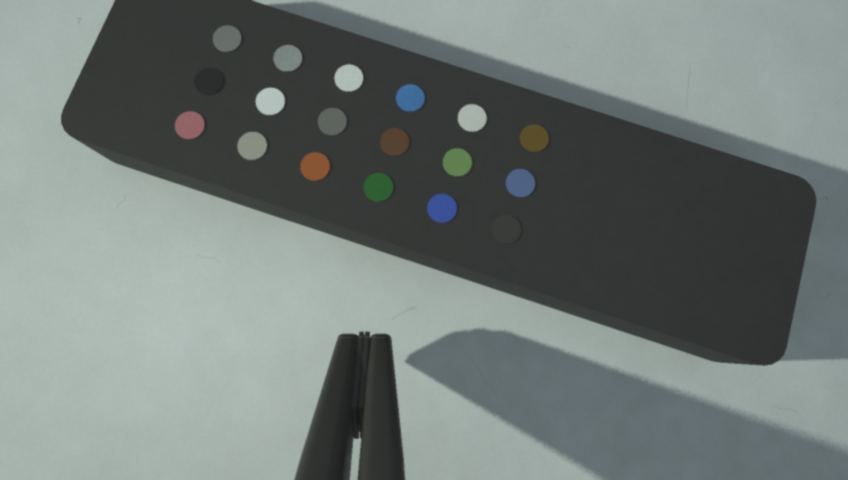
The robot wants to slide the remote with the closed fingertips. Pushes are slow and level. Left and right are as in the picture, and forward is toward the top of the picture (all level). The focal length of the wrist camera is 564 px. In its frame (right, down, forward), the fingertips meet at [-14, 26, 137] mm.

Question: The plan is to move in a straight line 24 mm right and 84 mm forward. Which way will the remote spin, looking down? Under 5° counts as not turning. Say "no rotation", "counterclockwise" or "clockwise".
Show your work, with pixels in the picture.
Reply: The push goes from [365, 346] to [461, 29].
In the picture, it goes mostly up.
The center of mass is at [439, 169].
The push's line passes left of the center of mass.
Pushing up, left of the center of mass, turns it clockwise.
Answer: clockwise

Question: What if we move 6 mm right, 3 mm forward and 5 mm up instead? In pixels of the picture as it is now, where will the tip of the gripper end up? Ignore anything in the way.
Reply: [388, 332]

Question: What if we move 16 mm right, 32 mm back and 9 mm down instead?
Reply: [428, 476]

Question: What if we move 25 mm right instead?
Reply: [467, 346]

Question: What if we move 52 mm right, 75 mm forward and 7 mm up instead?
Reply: [571, 48]
